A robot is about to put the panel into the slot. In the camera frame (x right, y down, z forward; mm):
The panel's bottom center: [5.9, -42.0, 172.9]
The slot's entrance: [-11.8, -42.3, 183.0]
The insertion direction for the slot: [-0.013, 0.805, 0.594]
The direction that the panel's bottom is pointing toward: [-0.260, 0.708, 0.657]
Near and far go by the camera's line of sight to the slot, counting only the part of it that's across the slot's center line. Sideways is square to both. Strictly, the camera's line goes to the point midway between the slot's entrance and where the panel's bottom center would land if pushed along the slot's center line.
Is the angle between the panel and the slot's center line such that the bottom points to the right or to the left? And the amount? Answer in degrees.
14 deg left
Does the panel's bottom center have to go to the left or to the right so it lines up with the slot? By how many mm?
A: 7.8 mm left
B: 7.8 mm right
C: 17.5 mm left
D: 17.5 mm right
C
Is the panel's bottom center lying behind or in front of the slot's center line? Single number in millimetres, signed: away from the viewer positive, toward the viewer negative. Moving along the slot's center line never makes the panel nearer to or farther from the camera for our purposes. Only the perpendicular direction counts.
-8.5
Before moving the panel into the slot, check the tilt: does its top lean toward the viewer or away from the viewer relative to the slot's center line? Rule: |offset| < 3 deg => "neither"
toward
